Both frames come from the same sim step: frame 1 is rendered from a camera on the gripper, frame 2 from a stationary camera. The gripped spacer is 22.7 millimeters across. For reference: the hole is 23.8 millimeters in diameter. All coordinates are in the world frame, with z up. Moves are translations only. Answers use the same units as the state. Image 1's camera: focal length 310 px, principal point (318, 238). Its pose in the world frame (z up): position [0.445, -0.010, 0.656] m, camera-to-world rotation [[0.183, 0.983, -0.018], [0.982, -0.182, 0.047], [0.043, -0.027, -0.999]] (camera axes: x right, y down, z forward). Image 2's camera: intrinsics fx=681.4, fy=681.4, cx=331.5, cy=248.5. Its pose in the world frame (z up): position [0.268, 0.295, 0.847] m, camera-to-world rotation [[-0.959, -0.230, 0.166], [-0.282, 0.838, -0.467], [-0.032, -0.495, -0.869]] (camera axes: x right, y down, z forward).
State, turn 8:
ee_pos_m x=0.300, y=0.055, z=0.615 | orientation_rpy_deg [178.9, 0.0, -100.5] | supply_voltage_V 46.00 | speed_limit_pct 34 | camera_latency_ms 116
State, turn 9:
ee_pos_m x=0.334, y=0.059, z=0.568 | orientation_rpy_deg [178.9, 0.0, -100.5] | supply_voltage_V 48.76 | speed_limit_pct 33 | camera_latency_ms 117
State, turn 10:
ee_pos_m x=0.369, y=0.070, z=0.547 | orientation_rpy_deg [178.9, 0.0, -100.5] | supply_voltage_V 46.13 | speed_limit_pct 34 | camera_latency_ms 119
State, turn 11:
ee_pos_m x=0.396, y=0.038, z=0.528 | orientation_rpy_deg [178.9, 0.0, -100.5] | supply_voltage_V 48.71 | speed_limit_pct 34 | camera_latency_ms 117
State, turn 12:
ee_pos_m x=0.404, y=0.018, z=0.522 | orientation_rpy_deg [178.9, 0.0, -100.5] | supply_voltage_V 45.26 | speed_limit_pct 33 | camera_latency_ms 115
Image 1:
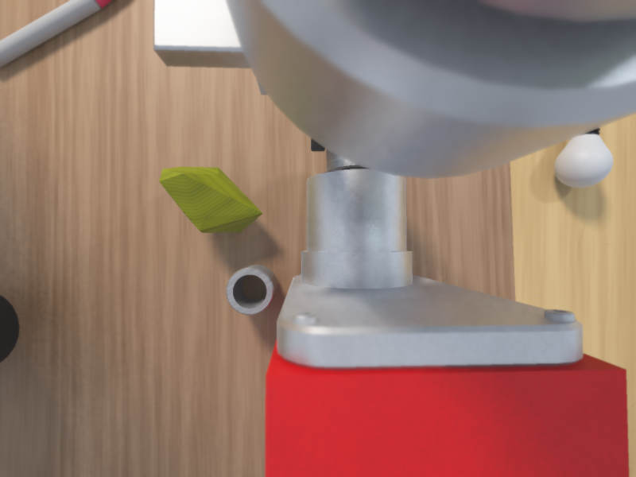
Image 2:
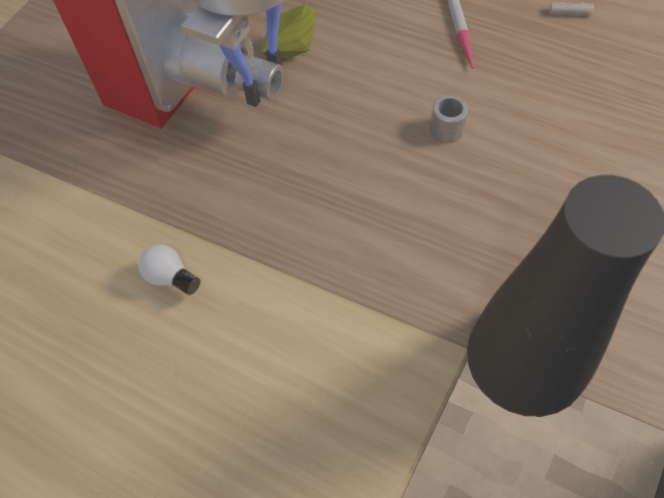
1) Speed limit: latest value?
33%
